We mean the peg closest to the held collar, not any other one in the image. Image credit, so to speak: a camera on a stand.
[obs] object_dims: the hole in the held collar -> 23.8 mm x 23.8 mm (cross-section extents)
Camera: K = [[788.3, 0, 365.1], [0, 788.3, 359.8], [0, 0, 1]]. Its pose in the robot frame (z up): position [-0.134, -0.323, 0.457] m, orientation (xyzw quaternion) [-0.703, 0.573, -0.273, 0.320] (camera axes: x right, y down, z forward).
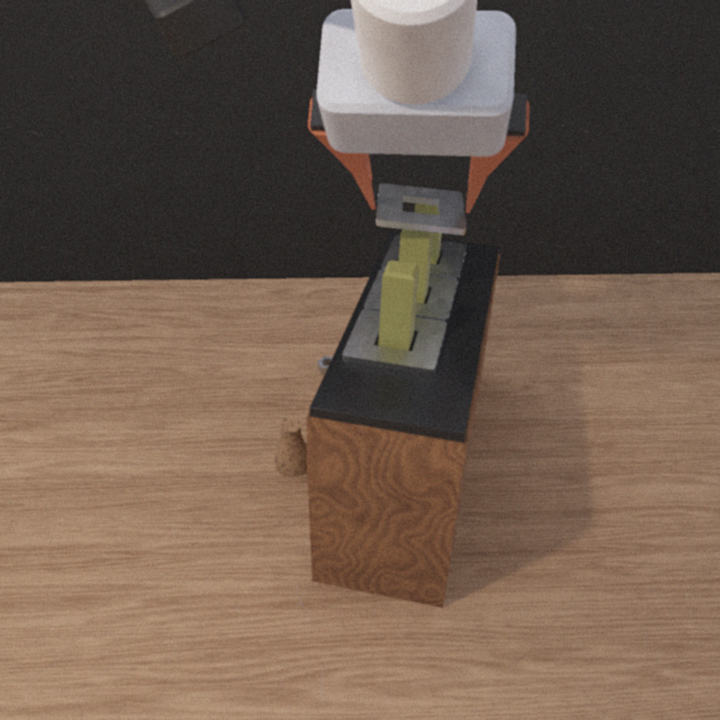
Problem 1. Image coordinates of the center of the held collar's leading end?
(420, 211)
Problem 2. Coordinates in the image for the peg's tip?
(417, 226)
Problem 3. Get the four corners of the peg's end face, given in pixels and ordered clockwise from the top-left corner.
(408, 220), (430, 223), (427, 232), (404, 229)
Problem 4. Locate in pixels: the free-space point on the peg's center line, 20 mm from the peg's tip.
(420, 197)
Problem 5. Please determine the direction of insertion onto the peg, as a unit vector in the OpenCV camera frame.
[-0.04, 0.82, 0.57]
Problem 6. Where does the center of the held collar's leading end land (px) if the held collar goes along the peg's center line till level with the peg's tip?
(419, 221)
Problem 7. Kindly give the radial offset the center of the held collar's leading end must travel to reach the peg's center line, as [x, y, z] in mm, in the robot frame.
[-7.5, -0.1, 0.8]
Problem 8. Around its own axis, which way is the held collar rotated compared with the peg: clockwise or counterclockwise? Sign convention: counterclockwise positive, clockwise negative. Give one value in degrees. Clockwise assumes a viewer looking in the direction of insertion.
10
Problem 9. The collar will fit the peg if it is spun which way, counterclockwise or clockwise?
clockwise
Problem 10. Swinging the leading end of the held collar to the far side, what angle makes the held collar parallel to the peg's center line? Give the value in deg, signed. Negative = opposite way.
-1
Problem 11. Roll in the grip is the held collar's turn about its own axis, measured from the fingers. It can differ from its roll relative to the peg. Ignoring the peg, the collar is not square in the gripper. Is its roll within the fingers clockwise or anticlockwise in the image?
Anticlockwise
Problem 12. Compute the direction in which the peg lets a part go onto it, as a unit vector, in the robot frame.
[-0.10, 0.00, -0.99]
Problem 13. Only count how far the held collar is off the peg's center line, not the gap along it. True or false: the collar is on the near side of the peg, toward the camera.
False
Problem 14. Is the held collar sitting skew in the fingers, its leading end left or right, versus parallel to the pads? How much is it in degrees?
Can't tell exactly from this view: somewhere between 18° left and 17° right. I'd look again from closer, or from another side.
